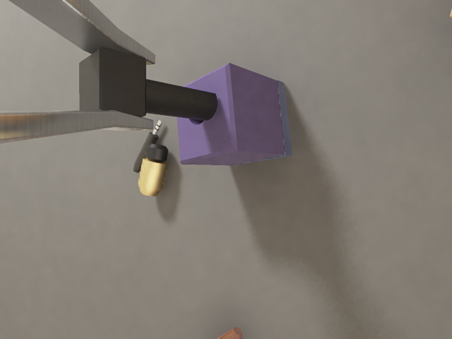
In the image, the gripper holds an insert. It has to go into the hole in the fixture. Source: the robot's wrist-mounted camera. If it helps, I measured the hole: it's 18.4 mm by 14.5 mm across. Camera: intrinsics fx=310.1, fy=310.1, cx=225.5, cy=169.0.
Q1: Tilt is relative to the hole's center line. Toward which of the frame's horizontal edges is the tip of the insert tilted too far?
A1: Toward the top edge
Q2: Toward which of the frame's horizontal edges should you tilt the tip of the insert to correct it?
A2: Toward the bottom edge
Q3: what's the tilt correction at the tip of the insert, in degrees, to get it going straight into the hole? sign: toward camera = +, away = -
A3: -3°
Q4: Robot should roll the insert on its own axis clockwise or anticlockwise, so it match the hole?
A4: anticlockwise
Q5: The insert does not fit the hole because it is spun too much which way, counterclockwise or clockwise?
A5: clockwise
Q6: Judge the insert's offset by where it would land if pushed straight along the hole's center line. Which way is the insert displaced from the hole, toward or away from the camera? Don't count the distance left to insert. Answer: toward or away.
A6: toward
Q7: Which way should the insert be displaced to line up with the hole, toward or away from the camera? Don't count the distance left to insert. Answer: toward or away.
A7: away
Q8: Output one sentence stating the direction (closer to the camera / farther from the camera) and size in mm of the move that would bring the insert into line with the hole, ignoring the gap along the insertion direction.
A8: Move it 9.4 mm farther from the camera.
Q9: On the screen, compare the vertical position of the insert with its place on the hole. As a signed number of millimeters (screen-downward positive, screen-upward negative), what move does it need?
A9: +3.9 mm
